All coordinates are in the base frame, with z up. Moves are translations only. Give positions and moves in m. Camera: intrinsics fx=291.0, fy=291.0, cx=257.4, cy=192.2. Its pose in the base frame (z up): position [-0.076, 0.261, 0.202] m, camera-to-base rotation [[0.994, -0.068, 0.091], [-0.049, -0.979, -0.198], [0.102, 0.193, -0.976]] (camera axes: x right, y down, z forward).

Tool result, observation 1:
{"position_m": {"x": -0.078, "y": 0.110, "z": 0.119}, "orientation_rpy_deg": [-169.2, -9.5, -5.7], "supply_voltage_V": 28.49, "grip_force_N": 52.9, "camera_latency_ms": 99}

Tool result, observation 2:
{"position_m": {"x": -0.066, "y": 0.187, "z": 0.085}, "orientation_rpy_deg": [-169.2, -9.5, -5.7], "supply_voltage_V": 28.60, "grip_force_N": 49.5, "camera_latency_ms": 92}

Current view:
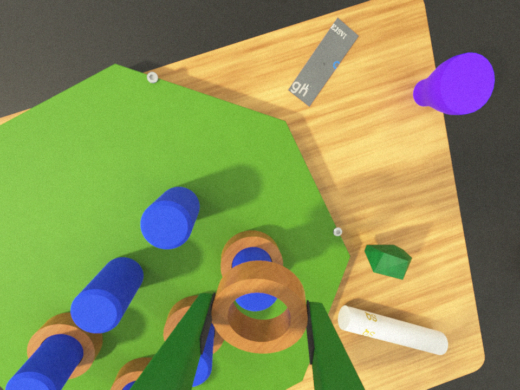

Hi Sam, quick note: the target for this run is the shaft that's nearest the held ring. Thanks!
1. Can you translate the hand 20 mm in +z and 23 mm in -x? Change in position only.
{"x": -0.023, "y": 0.000, "z": 0.020}

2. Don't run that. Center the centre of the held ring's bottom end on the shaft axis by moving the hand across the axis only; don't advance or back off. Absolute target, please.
{"x": -0.066, "y": 0.177, "z": 0.085}

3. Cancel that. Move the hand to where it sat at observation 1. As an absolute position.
{"x": -0.078, "y": 0.110, "z": 0.119}
